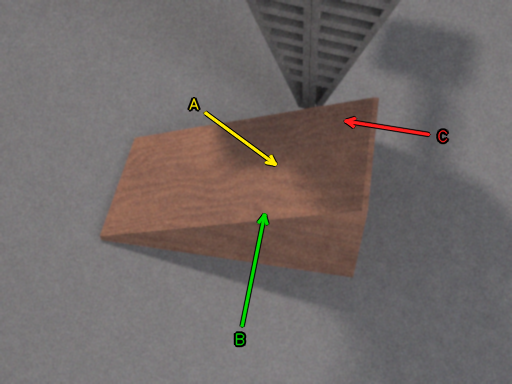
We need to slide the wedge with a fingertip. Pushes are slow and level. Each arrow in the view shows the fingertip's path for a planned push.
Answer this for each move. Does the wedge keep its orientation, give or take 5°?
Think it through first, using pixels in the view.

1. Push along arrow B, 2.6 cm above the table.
Center of mass: [272, 187]
Path: [242, 325] to [264, 215]
The line of the push goes through the center of mass.
That leaves almost no lever to turn it.
Answer: Yes
